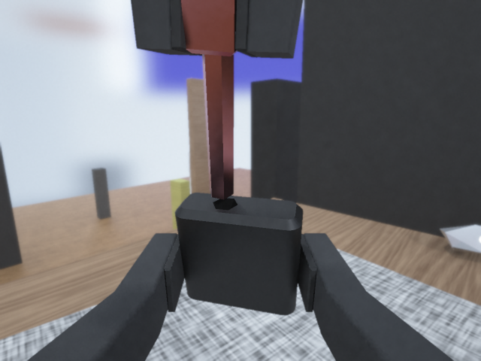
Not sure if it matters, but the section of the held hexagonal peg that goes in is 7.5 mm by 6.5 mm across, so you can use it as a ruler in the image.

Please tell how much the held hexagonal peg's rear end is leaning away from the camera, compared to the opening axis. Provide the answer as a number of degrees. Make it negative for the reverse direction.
-10
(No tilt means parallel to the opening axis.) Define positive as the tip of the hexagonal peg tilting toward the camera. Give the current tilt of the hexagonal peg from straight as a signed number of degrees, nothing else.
-10
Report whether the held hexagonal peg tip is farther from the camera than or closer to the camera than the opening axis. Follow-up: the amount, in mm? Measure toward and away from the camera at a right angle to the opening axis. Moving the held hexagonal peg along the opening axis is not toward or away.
farther, 1.8 mm
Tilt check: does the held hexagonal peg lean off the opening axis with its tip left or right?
left
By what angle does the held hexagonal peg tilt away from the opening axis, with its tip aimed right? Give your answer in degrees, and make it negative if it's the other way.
-2
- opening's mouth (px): [225, 203]
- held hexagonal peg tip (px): [221, 191]
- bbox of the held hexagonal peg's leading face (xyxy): [209, 184, 233, 199]
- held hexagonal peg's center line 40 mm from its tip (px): [217, 46]
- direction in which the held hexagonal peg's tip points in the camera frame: [-0.02, 0.82, 0.58]
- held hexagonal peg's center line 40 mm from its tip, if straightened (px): [211, 43]
